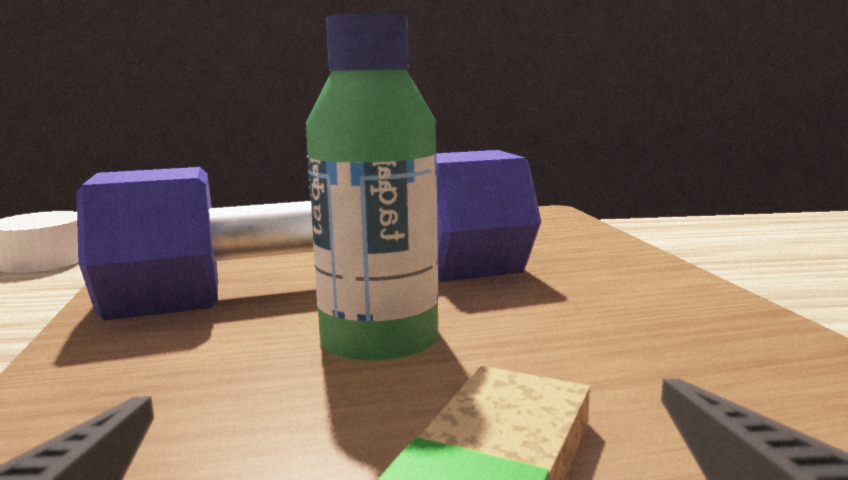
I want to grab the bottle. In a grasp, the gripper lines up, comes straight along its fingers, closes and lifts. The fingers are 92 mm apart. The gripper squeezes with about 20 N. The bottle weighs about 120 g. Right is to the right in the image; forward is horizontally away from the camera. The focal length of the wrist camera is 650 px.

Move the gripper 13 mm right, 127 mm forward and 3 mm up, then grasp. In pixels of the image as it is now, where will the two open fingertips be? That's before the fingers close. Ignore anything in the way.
(327, 225) and (577, 218)

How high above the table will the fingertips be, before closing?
45 mm

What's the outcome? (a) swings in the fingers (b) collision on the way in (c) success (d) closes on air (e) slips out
b

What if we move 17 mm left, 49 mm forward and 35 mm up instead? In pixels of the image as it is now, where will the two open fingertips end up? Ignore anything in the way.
(145, 174) and (530, 165)

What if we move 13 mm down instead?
(161, 468) and (656, 450)

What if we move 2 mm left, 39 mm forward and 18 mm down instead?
(219, 393) and (592, 380)

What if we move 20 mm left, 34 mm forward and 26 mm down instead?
(141, 432) and (522, 419)

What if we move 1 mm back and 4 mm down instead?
(152, 431) and (663, 414)

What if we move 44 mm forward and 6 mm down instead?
(227, 339) and (598, 327)

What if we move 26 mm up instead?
(133, 265) and (673, 250)

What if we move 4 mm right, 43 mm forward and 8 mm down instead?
(242, 346) and (613, 335)
